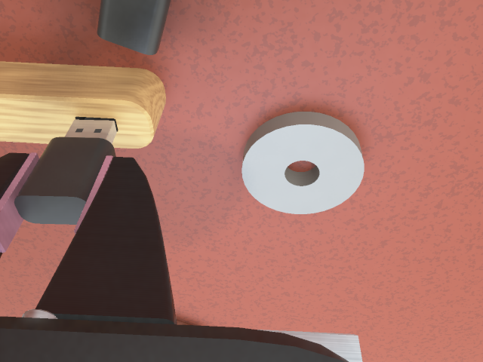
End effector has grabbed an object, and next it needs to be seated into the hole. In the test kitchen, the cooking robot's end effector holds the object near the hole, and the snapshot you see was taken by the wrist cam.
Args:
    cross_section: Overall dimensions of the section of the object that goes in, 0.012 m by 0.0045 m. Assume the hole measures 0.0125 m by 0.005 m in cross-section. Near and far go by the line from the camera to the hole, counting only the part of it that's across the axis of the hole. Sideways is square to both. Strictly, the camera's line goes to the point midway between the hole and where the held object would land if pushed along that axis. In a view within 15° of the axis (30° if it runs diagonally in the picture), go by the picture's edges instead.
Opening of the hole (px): (96, 124)
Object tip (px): (95, 125)
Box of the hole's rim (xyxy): [74, 116, 118, 131]
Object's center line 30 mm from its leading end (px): (62, 194)
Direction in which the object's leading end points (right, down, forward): [0.02, -0.66, 0.75]
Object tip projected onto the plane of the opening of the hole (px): (97, 122)
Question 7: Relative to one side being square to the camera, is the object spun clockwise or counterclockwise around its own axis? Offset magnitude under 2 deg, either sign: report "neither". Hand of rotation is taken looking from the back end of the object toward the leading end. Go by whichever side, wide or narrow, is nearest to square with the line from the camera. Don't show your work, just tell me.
Counterclockwise
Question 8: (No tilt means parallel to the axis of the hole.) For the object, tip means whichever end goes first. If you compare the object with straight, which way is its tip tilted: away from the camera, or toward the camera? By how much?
Away from the camera, 3 degrees
